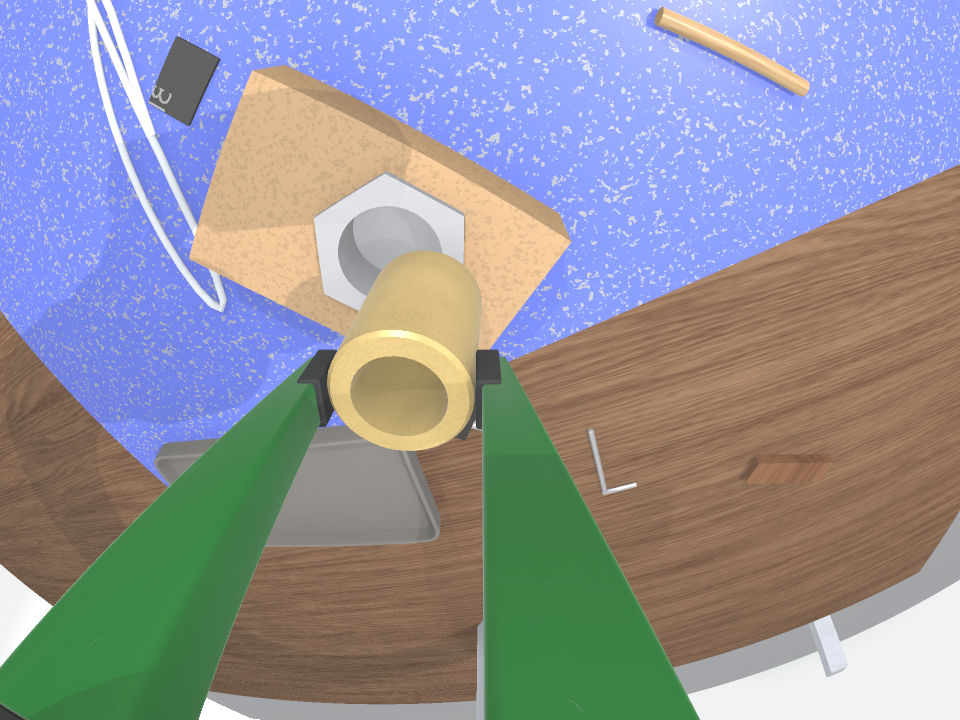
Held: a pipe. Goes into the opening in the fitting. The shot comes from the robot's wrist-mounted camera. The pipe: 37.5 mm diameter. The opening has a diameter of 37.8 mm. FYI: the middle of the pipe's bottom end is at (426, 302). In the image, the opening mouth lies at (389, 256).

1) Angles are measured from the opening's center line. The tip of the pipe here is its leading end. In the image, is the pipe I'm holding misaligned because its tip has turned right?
Yes
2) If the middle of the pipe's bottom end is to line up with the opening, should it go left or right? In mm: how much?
16.7 mm left
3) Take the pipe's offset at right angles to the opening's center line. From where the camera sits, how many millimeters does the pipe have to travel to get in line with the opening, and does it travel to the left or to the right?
16.7 mm, to the left
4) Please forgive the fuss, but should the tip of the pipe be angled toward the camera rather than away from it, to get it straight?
Yes
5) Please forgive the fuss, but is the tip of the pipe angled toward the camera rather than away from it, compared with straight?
No
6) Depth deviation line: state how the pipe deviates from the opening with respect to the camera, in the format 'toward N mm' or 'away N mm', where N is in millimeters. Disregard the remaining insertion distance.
away 6.3 mm
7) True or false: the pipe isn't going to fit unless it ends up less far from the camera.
True
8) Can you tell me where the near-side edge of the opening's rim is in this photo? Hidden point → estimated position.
(402, 208)
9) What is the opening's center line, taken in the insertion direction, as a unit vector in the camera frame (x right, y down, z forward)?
[0.00, -0.59, 0.81]
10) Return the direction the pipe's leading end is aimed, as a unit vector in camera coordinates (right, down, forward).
[0.04, -0.54, 0.84]
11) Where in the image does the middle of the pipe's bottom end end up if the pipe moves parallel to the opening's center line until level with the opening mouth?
(430, 283)
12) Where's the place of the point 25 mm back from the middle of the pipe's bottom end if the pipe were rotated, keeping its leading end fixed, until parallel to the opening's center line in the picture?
(418, 344)
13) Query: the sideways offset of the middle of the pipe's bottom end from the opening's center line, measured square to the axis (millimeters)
17.9
